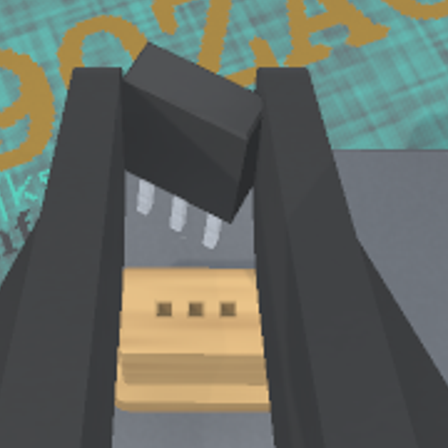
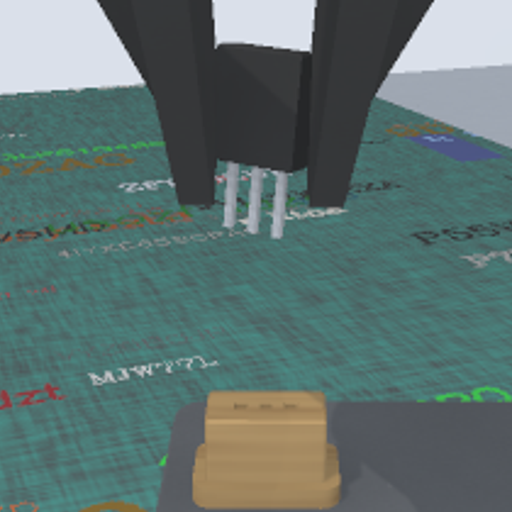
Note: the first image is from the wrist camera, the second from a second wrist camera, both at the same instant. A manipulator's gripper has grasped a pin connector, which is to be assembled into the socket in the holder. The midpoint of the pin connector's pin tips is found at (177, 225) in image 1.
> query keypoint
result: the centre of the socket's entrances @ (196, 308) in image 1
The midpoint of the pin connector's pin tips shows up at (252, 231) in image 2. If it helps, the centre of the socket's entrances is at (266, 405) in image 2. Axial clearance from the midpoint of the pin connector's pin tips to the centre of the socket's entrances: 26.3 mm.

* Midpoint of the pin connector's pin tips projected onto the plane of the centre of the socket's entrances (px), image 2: (254, 414)
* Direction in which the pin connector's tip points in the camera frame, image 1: [-0.07, 0.67, 0.74]
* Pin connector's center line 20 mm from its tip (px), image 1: (194, 105)
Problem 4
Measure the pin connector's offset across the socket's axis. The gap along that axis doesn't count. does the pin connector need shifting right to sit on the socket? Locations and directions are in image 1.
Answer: yes
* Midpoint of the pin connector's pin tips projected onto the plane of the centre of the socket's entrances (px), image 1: (181, 333)
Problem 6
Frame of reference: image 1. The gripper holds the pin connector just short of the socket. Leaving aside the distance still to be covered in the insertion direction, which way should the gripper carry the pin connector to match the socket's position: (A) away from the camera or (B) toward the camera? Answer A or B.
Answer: A
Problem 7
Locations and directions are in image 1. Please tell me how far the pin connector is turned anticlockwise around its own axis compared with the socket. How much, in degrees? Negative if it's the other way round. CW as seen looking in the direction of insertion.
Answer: -27.4
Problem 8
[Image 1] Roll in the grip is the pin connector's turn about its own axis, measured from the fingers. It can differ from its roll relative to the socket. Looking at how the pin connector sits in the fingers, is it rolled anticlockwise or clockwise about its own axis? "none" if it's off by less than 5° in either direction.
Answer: Clockwise
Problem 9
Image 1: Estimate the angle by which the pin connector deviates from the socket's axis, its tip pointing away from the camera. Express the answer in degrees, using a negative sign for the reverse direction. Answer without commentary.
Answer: -2.7
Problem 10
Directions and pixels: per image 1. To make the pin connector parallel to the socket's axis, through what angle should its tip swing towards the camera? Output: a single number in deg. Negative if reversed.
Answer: -2.7
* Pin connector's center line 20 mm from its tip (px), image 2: (265, 70)
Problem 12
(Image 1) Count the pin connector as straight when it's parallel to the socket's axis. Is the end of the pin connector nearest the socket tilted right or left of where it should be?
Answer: left
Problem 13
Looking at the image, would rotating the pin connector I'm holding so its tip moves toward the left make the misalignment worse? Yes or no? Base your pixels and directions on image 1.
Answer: Yes
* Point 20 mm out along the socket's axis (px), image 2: (265, 270)
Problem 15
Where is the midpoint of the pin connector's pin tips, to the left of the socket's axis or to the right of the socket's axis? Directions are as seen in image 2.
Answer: Left
